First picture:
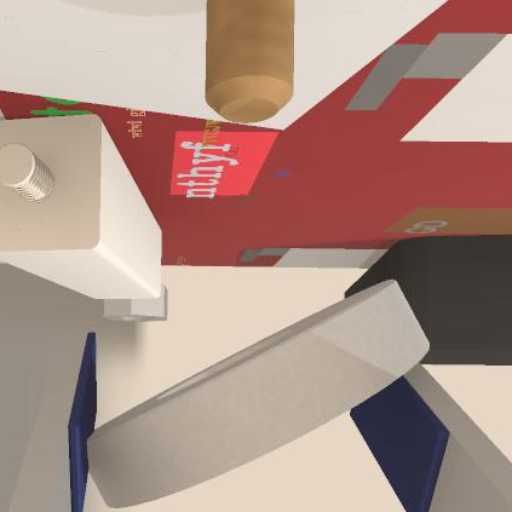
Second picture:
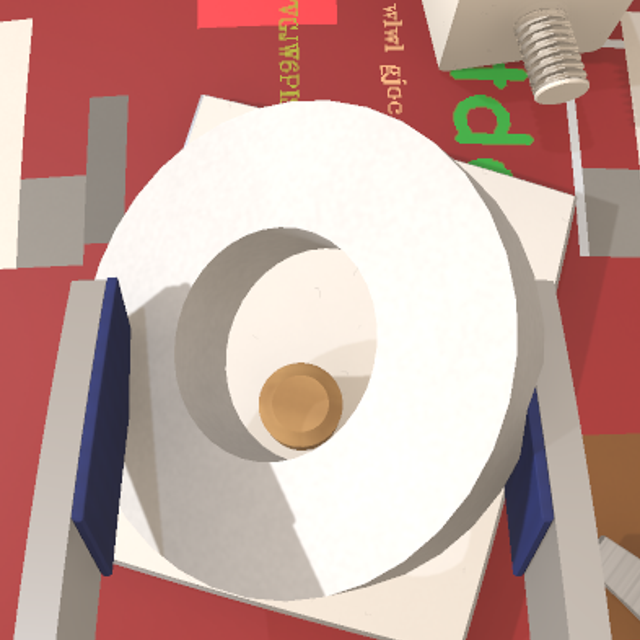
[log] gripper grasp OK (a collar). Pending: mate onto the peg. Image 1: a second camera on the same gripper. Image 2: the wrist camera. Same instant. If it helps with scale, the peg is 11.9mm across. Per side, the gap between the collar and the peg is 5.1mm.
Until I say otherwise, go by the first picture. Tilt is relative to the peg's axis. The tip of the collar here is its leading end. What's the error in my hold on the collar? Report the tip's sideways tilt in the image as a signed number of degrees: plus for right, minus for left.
-28°
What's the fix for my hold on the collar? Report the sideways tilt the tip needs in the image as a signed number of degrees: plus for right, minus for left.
28°
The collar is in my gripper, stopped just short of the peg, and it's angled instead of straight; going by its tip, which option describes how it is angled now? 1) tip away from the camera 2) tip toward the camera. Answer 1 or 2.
2
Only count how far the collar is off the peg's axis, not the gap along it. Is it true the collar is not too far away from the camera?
No
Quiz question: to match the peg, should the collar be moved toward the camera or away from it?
Toward it
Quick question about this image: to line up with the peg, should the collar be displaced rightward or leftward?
It should be displaced rightward.
